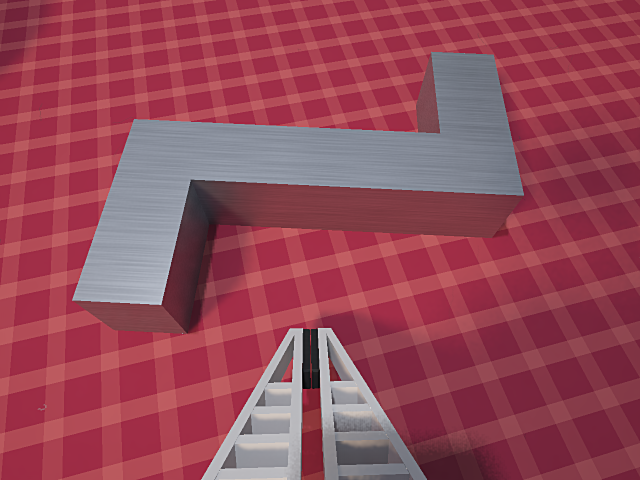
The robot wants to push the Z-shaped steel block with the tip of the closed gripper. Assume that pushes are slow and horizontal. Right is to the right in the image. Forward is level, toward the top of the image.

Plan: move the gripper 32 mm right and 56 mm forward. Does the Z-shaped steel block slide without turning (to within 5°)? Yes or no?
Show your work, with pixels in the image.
The push goes from [310, 336] to [401, 183].
In the image, it goes mostly up.
The center of mass is at [319, 180].
The push's line passes right of the center of mass.
Pushing up, right of the center of mass, turns it counterclockwise.
Answer: No

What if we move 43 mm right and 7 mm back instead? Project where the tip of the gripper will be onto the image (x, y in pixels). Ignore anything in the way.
[459, 360]
